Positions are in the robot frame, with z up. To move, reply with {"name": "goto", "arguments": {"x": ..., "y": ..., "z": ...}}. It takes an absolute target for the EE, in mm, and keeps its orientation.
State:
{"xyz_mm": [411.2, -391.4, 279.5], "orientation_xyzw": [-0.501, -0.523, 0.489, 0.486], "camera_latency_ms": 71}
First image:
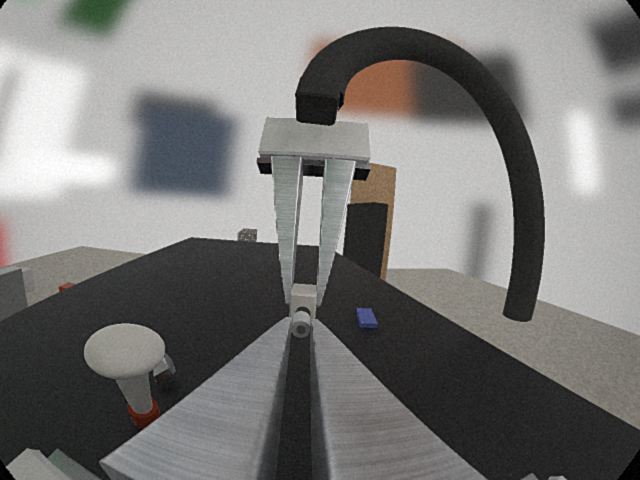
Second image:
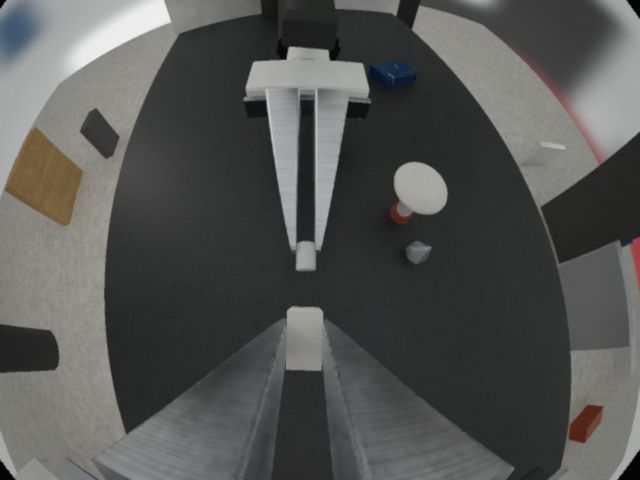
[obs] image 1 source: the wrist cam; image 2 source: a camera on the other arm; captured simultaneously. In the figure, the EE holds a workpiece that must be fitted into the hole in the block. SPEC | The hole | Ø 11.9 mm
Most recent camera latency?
71 ms
